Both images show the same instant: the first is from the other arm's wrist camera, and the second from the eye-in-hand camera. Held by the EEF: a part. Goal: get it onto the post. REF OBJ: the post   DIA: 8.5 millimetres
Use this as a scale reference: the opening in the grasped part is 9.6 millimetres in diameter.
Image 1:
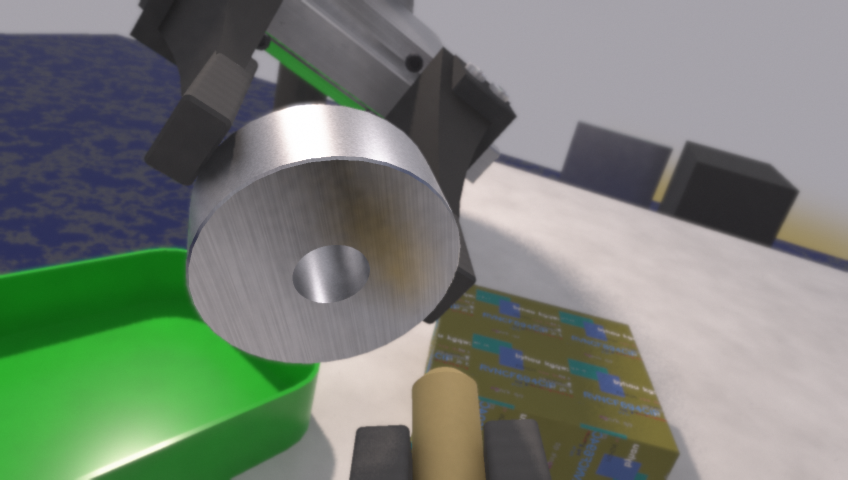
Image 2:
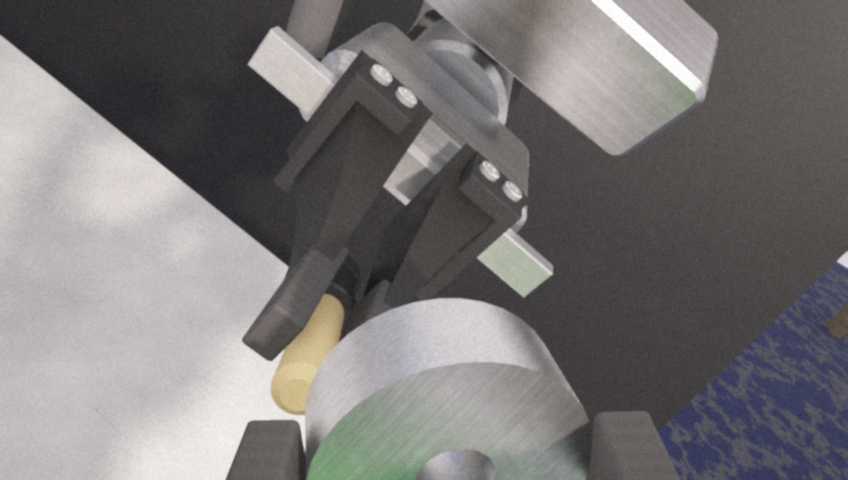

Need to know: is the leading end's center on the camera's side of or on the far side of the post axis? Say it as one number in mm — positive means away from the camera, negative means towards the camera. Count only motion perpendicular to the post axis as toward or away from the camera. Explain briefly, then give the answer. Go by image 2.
Image 2: leading end at [433, 404], post at [298, 395]
Image 1: leading end at [331, 275], post at [443, 377]
Let g be the gap along the axis, d the offset away from image 2's camera, and s the offset to the right in image 2
s ≈ 18.7 mm
In image 2 it looks -3.2 mm out along the axis: 0.48 g + 0.85 d - 0.19 s = -3.2
In image 1 it looks 12.9 mm out along the axis: 0.86 g - 0.41 d + 0.29 s = 12.9
Solving: g = 7.0 mm, d = -3.5 mm
So: -3.5

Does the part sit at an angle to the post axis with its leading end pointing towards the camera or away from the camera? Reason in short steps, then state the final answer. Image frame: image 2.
Leading end at [433, 404]
10 mm back along its center line: [449, 462]
If it were straight, that would be at [439, 447]
The difference has a component of 16.6 px away from the camera
At about 7.63 px/mm, that's 16.6 / 7.63 = 2.2 mm
Its back end leans asin(2.2 / 10) = 13° that way, so its leading end points towards the camera
So: Towards

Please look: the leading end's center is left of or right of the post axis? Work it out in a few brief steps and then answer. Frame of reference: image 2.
Leading end at [433, 404], post at [298, 395]
Gap along the axis ≈ 7.0 mm
Pushed straight on, it lands at [429, 380]
Its miss has a component of 129.8 px right
Scale that way ≈ 6.96 px/mm
Offset = 129.8 / 6.96 = 18.6 mm
So: Right

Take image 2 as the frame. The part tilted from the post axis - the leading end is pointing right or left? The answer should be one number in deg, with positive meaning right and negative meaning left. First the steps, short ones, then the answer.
Leading end at [433, 404]
10 mm back along its center line: [449, 462]
If it were straight, that would be at [439, 447]
The difference has a component of 12.2 px right
At about 8.45 px/mm, that's 12.2 / 8.45 = 1.4 mm
Its back end leans asin(1.4 / 10) = 8° that way, so its leading end points left
So: -8

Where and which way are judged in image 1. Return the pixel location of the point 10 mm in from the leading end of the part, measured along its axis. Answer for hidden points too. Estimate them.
[321, 226]

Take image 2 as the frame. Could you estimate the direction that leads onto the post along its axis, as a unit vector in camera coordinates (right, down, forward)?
[-0.06, -0.23, 0.97]

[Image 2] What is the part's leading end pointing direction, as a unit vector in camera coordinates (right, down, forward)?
[-0.18, -0.44, 0.88]

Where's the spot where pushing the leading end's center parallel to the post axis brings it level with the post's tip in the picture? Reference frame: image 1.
[326, 321]
